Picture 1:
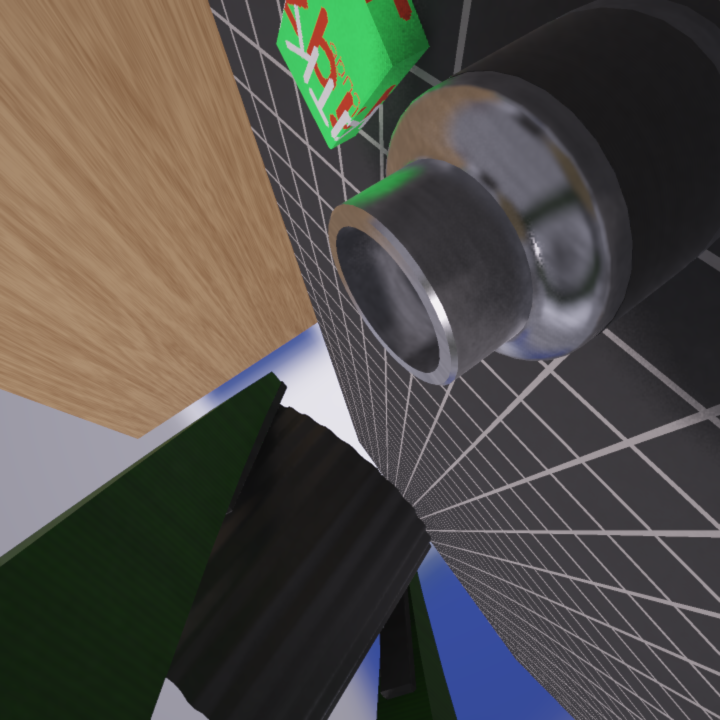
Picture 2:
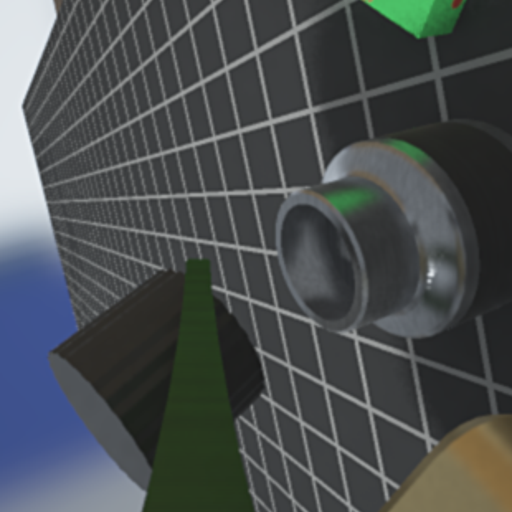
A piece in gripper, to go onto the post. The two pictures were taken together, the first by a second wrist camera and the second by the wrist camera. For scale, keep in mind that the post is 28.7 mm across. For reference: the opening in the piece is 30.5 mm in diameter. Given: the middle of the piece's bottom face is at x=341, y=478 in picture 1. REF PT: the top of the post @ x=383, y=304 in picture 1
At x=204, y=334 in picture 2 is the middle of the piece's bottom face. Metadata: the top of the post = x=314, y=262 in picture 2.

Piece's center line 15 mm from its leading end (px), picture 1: x=276, y=557
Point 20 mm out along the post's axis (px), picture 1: x=263, y=384
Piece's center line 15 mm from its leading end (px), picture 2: x=152, y=379
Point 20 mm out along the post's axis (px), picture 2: x=223, y=292
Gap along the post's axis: 18.8 mm
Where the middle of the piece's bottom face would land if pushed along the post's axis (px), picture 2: x=278, y=307
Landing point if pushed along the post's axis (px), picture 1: x=429, y=412
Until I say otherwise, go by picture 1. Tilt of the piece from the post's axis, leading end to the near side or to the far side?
Far side
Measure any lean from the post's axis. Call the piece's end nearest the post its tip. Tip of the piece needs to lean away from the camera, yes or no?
No
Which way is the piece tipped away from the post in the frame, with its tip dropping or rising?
rising
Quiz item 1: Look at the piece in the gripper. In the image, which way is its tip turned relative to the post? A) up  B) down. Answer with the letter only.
A
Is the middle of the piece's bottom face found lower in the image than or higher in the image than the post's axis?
Lower
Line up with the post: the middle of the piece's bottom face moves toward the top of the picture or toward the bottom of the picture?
Up
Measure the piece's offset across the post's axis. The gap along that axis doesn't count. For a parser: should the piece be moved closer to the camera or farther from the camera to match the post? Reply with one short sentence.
It should be moved closer to the camera.
